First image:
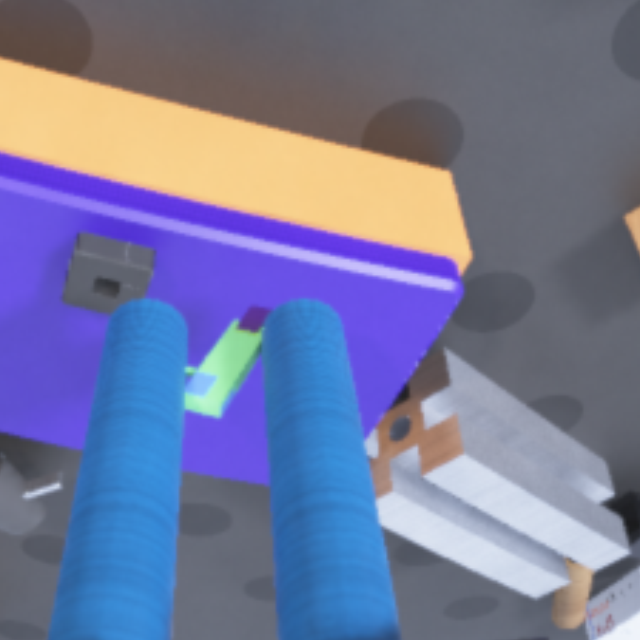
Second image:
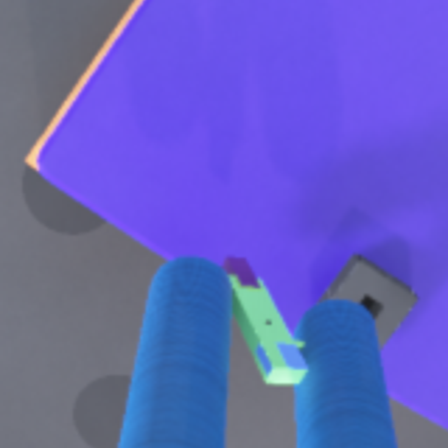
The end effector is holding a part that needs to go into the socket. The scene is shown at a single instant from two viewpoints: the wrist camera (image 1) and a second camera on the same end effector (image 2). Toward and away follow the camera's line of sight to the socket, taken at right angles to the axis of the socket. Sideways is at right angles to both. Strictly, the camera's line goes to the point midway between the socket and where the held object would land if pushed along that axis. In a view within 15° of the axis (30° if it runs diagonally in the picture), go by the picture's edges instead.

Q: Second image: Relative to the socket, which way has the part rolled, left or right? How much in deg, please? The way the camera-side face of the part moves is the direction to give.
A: Unclear from this view: somewhere between 29 degrees left and 4 degrees right. A closer look or another angle would help.

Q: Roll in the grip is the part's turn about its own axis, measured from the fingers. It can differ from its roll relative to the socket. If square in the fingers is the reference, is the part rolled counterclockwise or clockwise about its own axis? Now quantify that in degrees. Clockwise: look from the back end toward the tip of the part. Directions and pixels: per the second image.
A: Unclear from this view: somewhere between 10 degrees clockwise and 24 degrees counterclockwise. A closer look or another angle would help.

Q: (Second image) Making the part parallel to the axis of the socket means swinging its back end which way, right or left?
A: left

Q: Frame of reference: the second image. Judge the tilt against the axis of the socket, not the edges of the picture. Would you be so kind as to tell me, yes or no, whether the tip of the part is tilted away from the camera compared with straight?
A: No

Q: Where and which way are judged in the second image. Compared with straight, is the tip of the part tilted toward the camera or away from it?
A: The tip is tilted 25° toward the camera.

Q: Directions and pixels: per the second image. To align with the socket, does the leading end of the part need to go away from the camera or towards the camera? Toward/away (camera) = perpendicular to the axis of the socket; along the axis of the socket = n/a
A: away

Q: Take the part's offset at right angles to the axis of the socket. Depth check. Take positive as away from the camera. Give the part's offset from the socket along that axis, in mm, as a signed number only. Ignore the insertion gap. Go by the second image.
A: -18
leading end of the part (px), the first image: [261, 316]
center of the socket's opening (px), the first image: [106, 288]
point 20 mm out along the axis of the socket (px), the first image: [91, 385]
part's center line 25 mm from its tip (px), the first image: [202, 402]
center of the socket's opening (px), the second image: [368, 309]
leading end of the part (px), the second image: [232, 265]
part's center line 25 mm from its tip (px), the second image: [286, 373]
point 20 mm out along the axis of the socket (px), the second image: [397, 355]
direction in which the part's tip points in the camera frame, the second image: [-0.32, -0.40, 0.86]
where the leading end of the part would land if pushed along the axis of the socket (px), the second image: [230, 258]
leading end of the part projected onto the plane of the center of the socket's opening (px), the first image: [261, 300]

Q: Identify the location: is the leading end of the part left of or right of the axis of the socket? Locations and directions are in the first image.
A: right

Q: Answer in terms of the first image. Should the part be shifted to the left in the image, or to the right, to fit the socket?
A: It should be shifted to the left.
